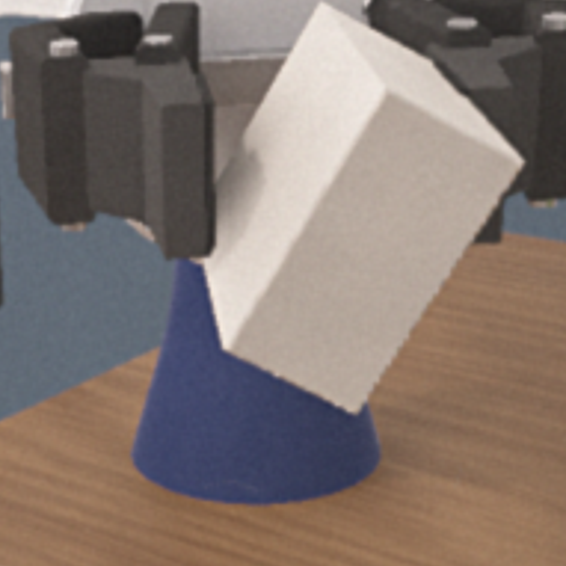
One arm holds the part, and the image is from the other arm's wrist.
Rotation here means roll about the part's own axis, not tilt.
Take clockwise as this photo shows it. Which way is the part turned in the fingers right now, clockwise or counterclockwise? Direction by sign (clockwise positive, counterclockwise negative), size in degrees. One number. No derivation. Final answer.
30.4

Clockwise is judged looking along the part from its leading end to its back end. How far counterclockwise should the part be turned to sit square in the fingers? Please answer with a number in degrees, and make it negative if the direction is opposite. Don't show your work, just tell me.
30.4

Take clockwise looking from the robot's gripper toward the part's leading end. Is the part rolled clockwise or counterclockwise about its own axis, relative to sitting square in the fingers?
counterclockwise
